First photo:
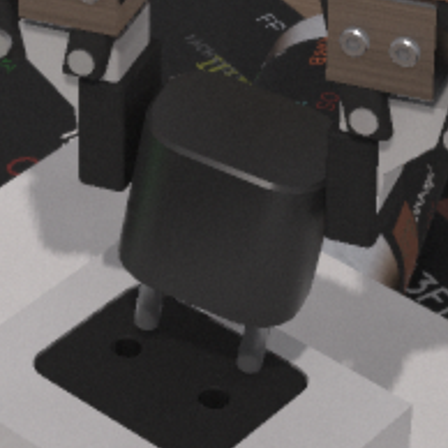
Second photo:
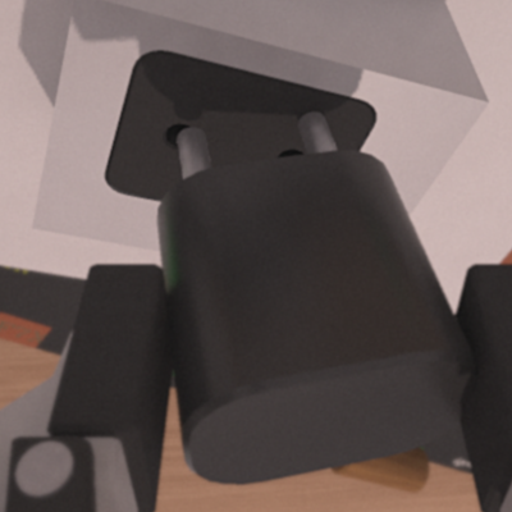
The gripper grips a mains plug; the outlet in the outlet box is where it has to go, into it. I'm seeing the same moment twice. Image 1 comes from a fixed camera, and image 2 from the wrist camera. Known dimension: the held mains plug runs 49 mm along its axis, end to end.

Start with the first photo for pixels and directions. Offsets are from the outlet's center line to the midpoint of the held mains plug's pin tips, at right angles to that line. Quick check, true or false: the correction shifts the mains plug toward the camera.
True
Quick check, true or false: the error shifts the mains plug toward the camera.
False
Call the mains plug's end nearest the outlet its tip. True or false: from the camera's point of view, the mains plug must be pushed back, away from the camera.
False
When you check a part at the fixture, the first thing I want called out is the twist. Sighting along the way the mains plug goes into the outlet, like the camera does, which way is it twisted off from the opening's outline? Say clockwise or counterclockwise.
counterclockwise
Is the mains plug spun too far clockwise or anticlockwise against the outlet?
anticlockwise
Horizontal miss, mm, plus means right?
4.3 mm
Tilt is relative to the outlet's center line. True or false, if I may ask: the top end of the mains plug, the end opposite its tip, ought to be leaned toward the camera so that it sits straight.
False
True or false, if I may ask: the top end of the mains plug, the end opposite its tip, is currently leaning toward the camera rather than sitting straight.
True
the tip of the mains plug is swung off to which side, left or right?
left
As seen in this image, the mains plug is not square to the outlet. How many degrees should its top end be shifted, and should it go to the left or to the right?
8.1 degrees, to the left
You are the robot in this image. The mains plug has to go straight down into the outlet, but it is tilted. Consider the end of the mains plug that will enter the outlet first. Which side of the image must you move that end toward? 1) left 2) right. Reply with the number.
2
